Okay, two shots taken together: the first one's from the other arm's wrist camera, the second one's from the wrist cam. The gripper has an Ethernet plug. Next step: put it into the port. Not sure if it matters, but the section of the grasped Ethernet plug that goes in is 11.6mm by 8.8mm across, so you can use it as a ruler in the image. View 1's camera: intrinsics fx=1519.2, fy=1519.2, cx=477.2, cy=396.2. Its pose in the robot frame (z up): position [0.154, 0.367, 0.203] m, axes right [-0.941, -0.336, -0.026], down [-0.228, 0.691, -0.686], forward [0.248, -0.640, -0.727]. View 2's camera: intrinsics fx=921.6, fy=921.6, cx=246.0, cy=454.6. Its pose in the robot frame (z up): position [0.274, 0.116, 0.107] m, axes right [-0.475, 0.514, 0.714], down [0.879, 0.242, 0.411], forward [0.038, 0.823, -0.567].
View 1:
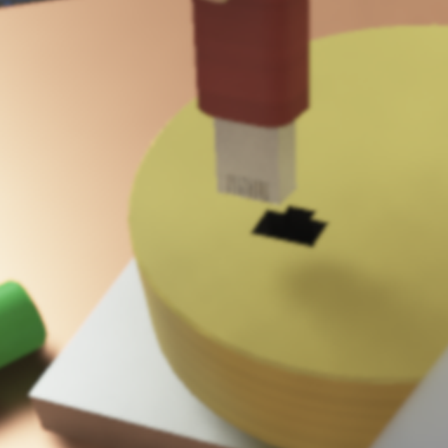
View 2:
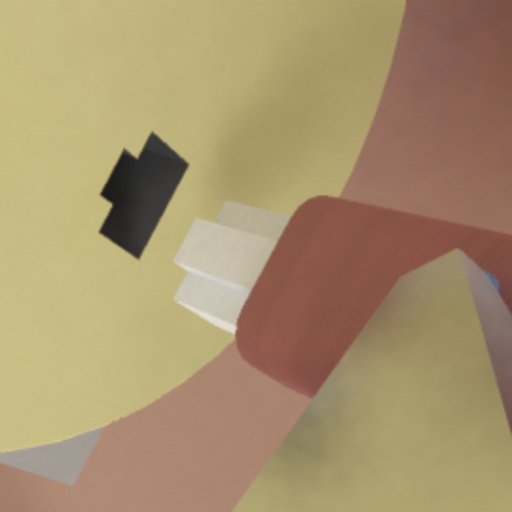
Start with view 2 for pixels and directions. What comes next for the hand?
Tilt the Ethernet plug's tail end 2.4° toward the bottom of the picture and 13.4° away from the viewer, pivoting on its leading end. Move the Ethernet plug 3.6 mm toward the top of the picture and 3.4 mm toward the viewer. Then guide it straight in.
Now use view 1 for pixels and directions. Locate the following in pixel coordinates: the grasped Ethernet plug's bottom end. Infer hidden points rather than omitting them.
(257, 191)
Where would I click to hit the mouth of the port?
(289, 228)
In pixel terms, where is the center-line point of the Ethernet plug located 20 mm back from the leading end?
(253, 80)
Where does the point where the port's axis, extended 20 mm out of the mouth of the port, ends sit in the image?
(275, 135)
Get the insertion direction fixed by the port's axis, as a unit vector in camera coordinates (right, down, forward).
[0.03, 0.69, 0.73]
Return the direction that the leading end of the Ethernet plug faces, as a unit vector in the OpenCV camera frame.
[-0.05, 0.83, 0.56]
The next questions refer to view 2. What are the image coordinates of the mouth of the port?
(145, 197)
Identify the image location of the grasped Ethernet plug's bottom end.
(220, 264)
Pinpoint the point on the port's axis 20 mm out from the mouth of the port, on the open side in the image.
(279, 249)
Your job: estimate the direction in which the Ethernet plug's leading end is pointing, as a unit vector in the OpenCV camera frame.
[-0.57, -0.34, 0.74]
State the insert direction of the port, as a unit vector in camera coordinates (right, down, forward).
[-0.71, -0.41, 0.57]
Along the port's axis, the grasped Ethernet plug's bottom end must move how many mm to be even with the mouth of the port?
10.6 mm
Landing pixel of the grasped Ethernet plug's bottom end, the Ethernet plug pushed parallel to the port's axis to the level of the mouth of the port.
(154, 236)
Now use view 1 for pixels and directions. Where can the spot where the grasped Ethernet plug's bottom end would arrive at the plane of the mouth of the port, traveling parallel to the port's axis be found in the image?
(264, 239)
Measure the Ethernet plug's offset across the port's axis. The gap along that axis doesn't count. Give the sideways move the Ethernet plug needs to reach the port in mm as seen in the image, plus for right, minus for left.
+4.5 mm
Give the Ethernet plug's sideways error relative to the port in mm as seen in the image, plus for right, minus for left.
-4.5 mm
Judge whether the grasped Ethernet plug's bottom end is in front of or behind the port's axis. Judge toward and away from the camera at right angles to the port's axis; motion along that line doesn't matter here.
in front
